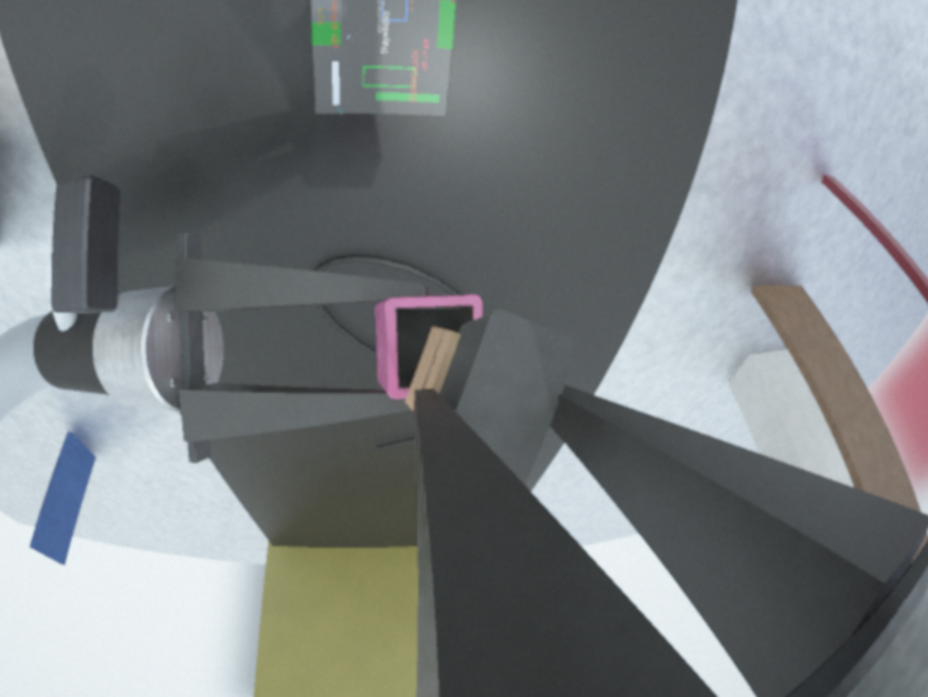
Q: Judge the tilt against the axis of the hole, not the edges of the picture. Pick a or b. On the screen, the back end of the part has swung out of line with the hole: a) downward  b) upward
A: a
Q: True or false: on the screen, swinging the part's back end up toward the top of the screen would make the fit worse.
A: False
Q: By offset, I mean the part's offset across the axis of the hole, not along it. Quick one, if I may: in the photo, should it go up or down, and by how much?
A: Up, 11.8 mm
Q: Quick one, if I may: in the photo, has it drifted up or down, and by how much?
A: Down, 11.8 mm
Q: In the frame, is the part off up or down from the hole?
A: down
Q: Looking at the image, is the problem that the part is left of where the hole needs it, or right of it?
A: It's right of it.
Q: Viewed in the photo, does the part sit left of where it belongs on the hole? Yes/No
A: No
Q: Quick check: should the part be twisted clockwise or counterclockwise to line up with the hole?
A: counterclockwise
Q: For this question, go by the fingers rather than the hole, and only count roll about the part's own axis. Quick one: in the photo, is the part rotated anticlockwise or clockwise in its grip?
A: It's rotated clockwise in its grip.
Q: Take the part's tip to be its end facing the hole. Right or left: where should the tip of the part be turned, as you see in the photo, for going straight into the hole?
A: right
